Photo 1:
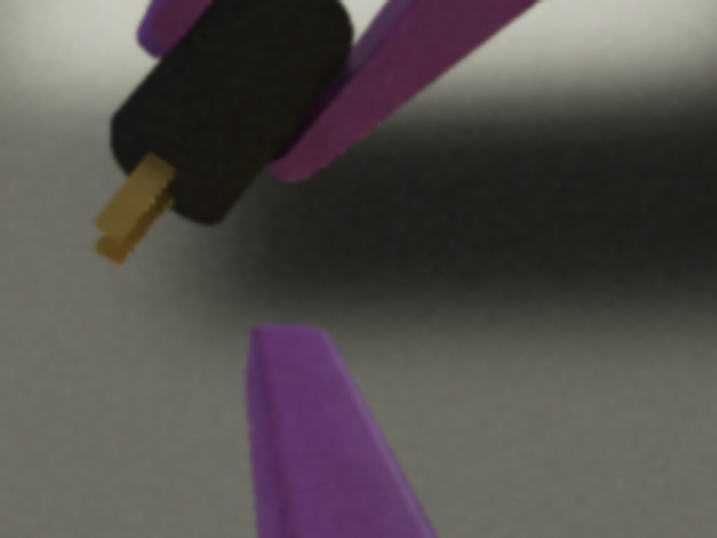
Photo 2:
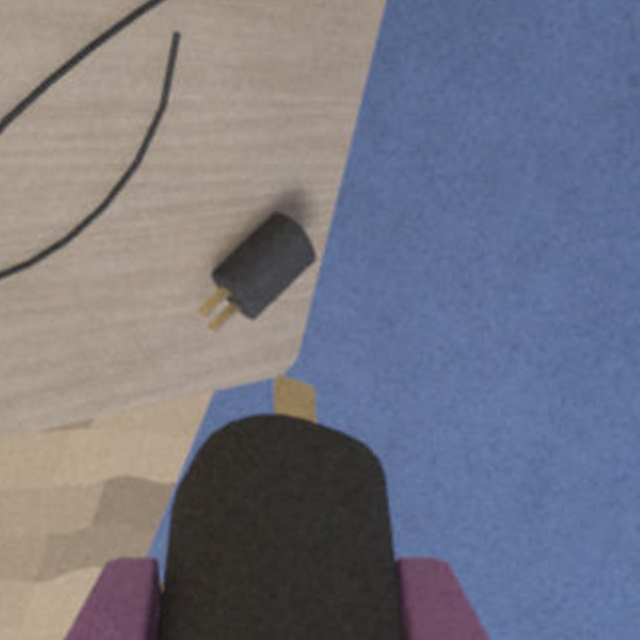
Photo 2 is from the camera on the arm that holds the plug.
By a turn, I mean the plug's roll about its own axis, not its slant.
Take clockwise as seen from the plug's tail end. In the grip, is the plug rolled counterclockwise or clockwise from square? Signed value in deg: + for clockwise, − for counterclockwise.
25
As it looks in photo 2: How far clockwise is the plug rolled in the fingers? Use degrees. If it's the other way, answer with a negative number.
25
